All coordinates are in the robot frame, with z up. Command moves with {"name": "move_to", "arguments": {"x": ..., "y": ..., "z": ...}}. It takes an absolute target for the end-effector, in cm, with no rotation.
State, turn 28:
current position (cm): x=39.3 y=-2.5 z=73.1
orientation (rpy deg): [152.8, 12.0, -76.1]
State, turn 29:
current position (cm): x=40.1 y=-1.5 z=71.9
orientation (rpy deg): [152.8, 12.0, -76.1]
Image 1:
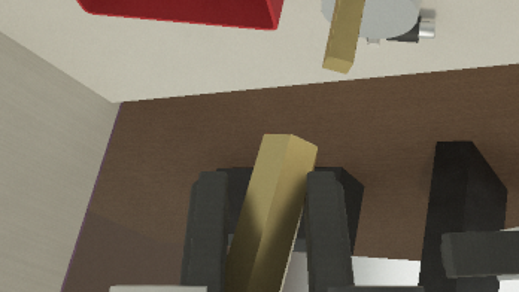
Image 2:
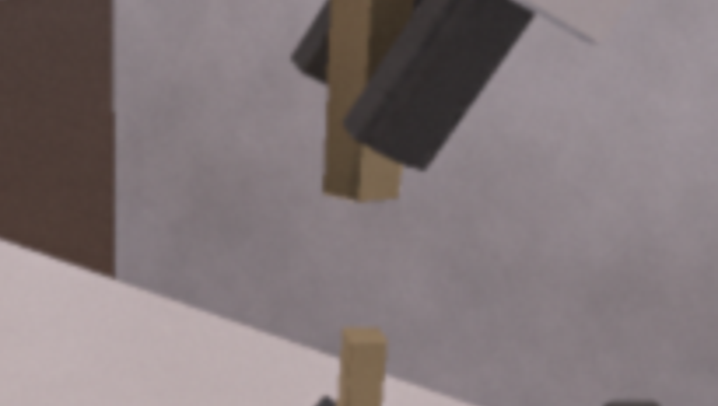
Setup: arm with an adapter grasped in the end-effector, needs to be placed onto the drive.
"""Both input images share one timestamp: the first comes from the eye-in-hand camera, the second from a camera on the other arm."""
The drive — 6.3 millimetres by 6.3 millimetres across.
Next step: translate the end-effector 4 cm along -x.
{"name": "move_to", "arguments": {"x": 36.1, "y": -1.5, "z": 71.9}}

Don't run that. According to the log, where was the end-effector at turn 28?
x=39.3 y=-2.5 z=73.1
